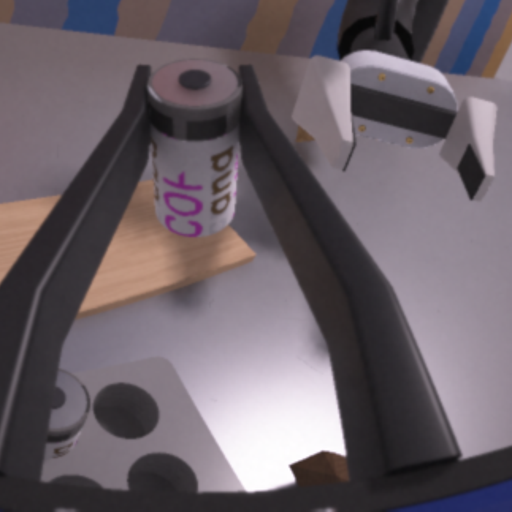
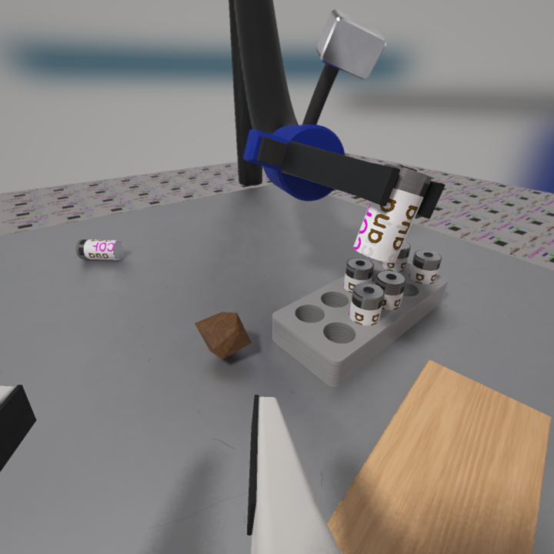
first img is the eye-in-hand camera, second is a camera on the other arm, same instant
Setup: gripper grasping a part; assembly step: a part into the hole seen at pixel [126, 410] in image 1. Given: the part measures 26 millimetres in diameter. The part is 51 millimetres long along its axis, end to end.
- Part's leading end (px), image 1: (194, 208)
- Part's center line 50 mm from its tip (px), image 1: (194, 81)
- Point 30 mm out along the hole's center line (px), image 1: (145, 375)
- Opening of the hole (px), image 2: (339, 332)
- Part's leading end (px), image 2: (373, 254)
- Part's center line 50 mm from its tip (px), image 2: (408, 170)
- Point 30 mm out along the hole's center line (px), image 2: (343, 302)
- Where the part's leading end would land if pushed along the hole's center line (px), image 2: (355, 359)
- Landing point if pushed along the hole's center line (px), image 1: (132, 349)
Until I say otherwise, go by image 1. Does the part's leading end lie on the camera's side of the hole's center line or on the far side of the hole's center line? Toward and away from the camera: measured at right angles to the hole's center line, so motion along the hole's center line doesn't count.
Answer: Far side
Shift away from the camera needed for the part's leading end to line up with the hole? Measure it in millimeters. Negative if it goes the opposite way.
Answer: -30.1
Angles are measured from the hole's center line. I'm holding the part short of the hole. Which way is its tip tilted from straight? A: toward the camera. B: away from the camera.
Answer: B
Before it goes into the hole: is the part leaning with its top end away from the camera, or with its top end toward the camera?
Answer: toward
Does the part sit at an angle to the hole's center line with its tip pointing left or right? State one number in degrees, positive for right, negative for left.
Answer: 15
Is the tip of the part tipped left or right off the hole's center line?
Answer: Right
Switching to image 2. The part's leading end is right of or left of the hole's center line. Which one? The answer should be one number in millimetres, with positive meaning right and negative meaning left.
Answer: 15.1
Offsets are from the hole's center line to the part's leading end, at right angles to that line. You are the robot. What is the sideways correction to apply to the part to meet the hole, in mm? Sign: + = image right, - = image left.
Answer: -15.1 mm
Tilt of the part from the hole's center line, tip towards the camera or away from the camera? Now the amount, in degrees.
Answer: Towards, 14°
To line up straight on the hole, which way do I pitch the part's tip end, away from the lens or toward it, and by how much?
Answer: Away from the lens, 14°
